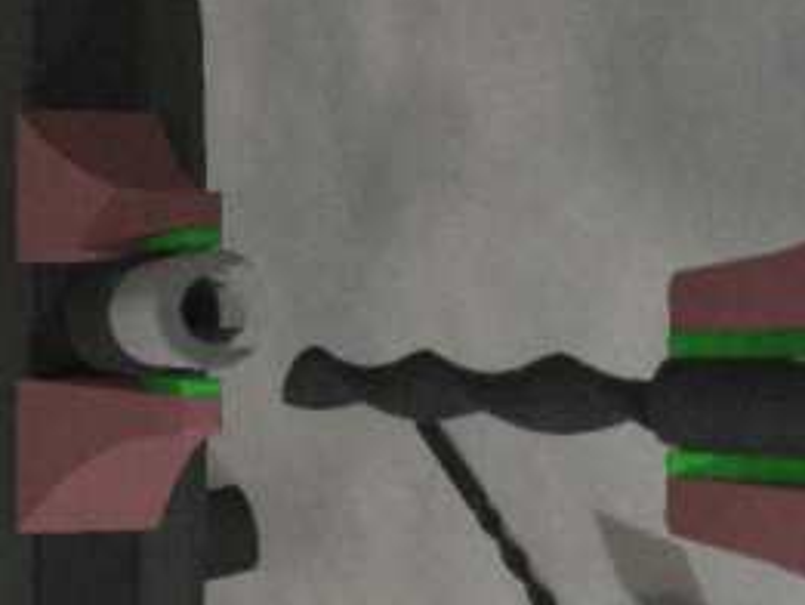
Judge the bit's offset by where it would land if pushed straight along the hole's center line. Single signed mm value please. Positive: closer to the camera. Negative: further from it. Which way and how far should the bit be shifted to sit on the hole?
9

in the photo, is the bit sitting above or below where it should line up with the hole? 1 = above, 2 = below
2

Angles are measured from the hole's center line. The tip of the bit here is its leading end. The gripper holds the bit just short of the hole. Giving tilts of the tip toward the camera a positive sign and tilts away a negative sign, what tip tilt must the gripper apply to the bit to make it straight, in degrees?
-16°

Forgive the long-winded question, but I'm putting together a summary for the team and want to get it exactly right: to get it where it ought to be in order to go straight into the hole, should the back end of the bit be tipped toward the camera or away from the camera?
Toward

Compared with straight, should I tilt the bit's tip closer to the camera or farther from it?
Farther from the camera.
